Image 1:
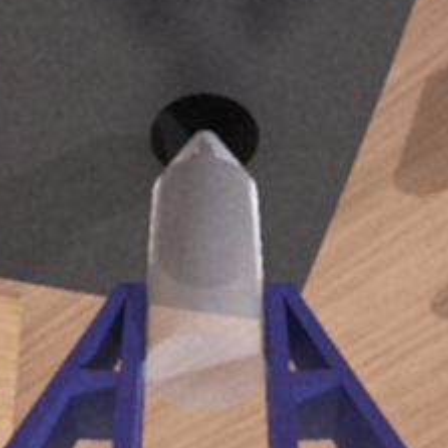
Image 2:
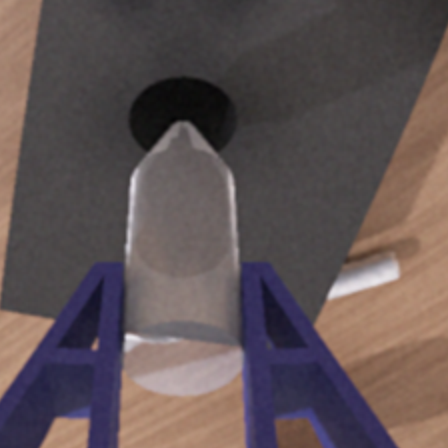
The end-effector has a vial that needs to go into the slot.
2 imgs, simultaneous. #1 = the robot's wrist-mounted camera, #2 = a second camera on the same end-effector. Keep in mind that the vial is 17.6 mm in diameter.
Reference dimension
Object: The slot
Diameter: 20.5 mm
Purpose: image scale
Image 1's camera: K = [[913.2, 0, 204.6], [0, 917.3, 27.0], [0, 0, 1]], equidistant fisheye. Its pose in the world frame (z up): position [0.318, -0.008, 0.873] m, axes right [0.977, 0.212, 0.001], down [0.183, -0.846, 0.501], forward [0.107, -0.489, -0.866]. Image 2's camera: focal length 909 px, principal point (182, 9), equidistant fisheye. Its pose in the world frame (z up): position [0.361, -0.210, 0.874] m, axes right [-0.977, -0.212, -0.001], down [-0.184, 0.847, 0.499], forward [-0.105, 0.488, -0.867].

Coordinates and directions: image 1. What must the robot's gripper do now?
It's lined up and straight, so push it straight in.
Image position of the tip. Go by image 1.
(204, 140)
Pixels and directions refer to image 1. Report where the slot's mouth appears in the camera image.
(204, 138)
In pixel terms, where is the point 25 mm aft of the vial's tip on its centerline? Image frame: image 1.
(204, 233)
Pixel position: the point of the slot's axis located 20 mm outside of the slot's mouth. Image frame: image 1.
(204, 209)
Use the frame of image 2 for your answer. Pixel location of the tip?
(182, 131)
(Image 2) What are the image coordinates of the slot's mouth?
(182, 121)
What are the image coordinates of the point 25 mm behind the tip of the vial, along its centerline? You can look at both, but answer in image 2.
(182, 222)
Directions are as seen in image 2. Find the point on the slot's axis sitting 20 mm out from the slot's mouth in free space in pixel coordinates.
(182, 191)
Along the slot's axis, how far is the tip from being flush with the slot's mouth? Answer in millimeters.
2 mm
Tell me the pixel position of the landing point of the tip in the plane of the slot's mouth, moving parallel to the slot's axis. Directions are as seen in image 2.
(182, 125)
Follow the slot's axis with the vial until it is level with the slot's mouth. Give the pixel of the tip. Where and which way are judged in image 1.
(204, 134)
